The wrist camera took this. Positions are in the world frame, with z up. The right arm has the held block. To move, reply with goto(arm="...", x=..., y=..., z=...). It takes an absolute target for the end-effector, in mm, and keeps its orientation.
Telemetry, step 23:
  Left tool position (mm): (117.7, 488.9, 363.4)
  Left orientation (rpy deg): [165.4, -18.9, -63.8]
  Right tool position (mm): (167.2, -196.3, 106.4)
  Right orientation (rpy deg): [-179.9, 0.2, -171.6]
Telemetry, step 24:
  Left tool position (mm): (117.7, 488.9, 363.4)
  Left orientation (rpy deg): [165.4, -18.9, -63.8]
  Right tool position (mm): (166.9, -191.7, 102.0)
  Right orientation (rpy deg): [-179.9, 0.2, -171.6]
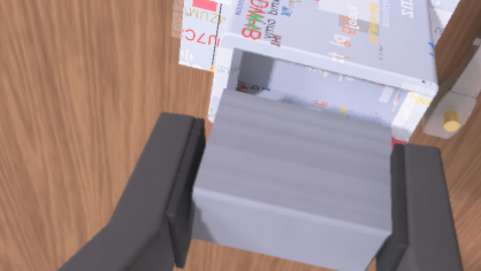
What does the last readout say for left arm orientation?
[165.4, -18.9, -63.8]

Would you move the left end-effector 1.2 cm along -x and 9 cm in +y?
goto(arm="left", x=105.7, y=578.9, z=363.4)
